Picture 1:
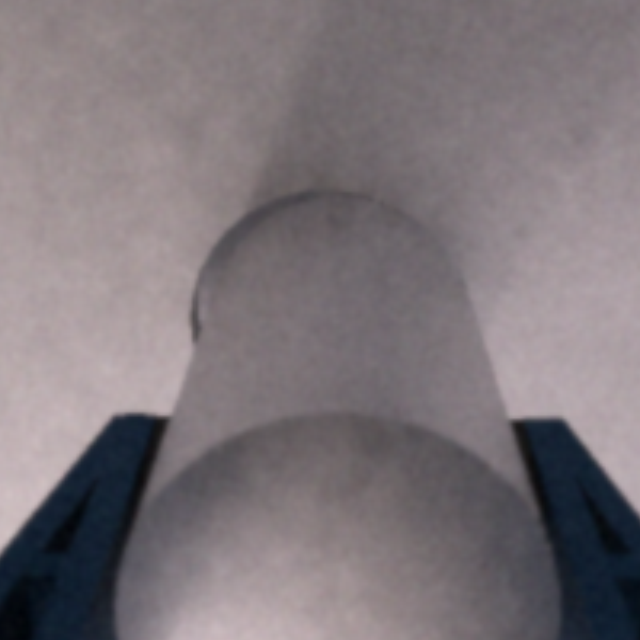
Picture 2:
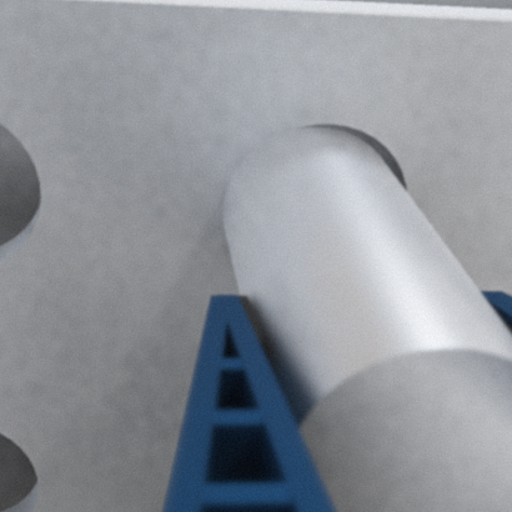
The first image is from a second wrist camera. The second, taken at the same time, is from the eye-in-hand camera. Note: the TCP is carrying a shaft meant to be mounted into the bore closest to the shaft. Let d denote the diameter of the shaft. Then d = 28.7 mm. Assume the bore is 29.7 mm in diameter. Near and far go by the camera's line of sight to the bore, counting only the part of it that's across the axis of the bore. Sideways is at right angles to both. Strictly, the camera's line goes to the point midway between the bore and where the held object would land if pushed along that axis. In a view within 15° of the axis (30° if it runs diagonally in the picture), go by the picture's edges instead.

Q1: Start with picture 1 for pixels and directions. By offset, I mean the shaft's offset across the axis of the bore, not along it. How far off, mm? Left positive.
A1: -1.6 mm

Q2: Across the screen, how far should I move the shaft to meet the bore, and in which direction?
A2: 1.6 mm to the left
